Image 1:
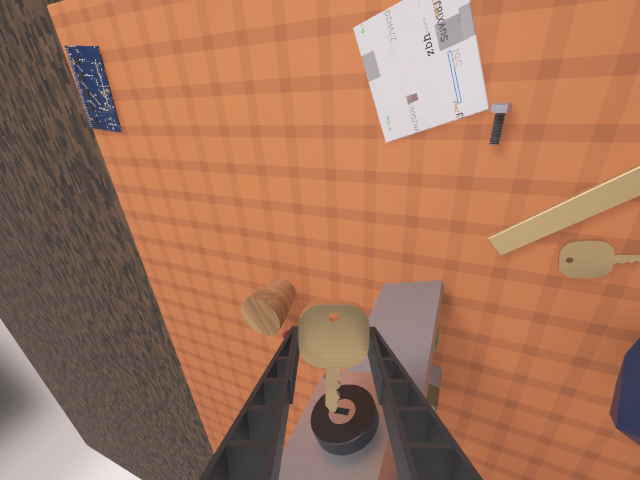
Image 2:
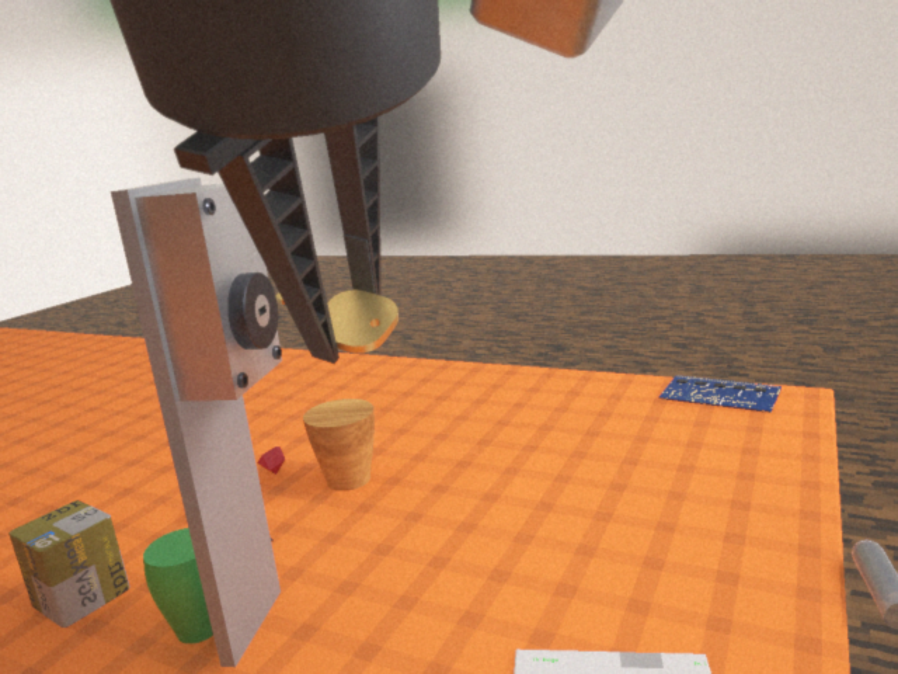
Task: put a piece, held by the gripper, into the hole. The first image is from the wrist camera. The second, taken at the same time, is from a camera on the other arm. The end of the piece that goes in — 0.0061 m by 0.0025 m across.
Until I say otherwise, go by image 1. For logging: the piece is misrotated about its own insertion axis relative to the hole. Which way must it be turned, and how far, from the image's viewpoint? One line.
clockwise 25.6 degrees
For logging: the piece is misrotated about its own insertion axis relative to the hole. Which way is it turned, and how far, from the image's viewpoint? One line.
counterclockwise 25.6 degrees
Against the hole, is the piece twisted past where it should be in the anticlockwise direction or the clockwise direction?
anticlockwise
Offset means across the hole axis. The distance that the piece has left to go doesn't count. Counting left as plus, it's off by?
3.2 mm
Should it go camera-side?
No.
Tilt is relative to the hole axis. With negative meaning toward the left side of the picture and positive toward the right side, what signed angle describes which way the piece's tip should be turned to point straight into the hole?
+20.0°
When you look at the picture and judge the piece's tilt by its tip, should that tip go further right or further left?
The tip should go further right.
